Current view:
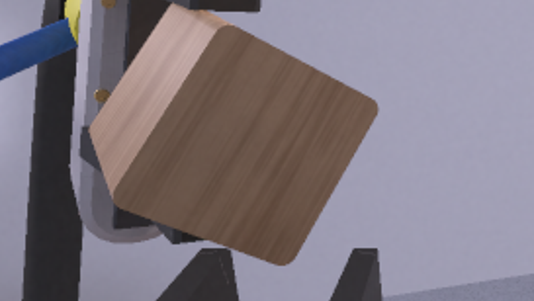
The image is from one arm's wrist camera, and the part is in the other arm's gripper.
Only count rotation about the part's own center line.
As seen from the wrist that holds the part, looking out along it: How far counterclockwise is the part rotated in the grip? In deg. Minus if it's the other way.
27.6
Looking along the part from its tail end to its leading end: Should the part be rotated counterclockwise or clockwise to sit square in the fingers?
clockwise
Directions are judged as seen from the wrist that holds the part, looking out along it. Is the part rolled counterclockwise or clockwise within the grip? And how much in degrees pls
counterclockwise, 27.6 degrees
